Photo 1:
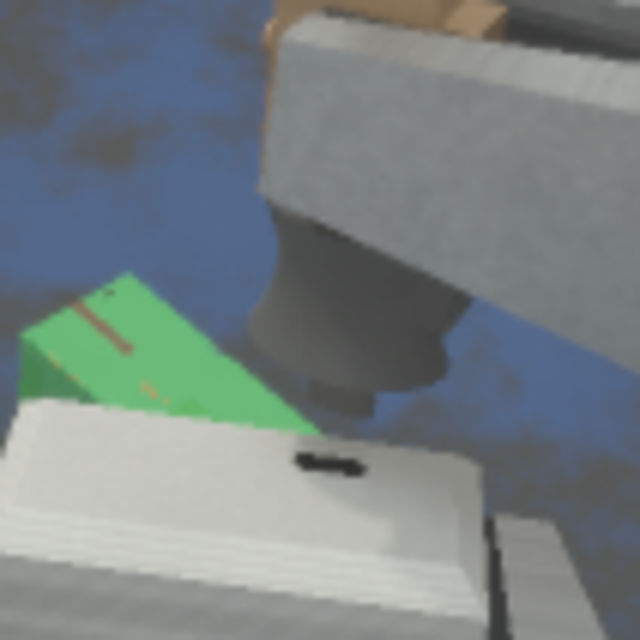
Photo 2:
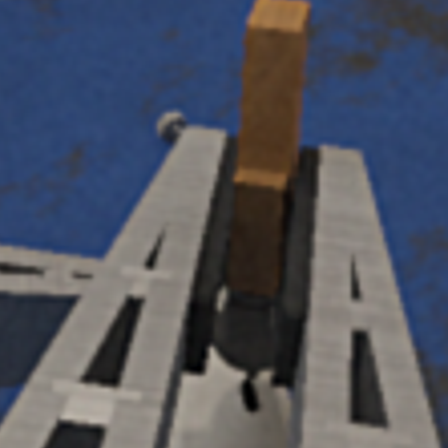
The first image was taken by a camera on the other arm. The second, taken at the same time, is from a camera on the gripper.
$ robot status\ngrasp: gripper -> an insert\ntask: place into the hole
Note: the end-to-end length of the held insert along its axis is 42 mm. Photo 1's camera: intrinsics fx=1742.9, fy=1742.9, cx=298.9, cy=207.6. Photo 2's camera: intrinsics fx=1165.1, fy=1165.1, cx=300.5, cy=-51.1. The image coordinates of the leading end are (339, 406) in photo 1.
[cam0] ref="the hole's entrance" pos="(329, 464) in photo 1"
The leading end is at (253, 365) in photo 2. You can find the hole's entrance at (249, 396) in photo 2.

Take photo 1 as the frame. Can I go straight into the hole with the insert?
No. Roll the insert 22° counterclockwise, as seen from its rear end. Then guide it straight in.
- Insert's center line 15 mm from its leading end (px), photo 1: (367, 192)
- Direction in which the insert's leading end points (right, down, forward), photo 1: [-0.09, 0.87, 0.49]
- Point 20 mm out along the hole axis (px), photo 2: (267, 250)
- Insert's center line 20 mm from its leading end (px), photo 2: (264, 211)
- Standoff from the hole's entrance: 0.0044 m
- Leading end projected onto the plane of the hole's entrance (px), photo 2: (249, 396)
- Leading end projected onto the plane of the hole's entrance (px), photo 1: (329, 464)

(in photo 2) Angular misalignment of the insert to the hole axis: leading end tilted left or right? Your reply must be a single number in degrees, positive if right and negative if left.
2
